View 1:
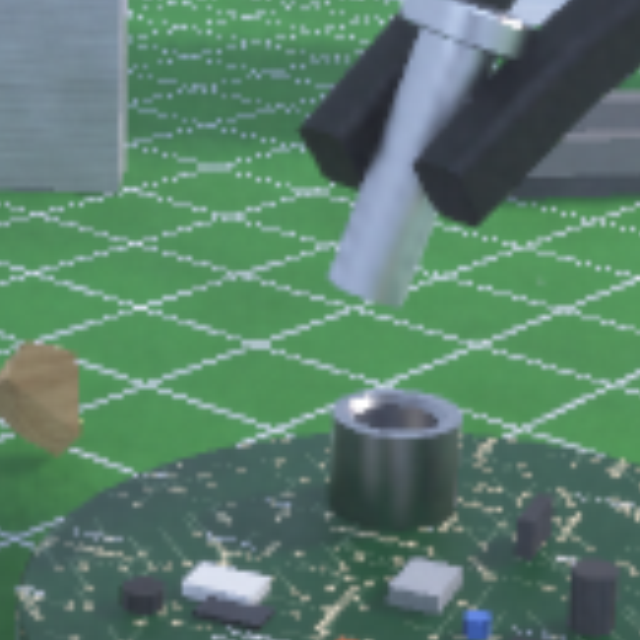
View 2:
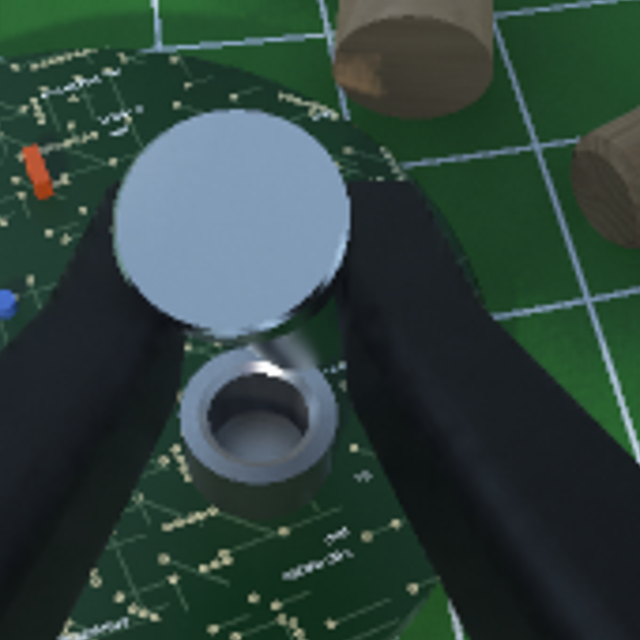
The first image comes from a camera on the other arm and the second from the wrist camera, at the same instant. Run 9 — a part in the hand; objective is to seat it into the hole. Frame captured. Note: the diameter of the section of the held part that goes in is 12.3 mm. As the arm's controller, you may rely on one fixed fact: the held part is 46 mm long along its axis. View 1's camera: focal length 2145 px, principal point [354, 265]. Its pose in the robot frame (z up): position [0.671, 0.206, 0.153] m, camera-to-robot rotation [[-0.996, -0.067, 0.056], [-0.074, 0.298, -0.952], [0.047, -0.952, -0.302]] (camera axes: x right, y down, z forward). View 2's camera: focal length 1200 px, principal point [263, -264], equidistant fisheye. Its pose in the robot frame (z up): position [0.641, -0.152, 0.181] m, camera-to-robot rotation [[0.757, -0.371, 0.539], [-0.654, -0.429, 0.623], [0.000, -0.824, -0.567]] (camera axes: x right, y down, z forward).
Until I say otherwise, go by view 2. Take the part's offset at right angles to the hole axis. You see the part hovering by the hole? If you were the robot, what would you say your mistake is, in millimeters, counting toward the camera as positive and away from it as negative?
-3.9 mm
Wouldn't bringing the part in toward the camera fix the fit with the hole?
Yes
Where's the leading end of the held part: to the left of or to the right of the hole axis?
right
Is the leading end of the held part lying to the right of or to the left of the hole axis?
right
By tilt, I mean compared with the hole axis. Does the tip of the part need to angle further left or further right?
Further left
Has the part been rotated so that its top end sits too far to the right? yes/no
no
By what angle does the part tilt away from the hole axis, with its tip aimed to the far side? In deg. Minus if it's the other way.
17
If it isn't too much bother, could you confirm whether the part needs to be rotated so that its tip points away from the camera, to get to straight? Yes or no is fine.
No
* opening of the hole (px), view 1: [397, 412]
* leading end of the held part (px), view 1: [365, 290]
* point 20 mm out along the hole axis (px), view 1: [404, 290]
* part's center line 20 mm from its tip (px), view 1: [412, 168]
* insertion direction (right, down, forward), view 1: [-0.05, 0.95, 0.30]
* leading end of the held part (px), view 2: [296, 321]
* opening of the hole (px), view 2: [258, 413]
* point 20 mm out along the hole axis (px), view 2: [257, 347]
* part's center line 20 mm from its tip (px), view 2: [272, 285]
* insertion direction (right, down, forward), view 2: [0.00, 0.82, 0.57]
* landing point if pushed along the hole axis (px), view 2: [293, 387]
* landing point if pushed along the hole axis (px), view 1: [359, 409]
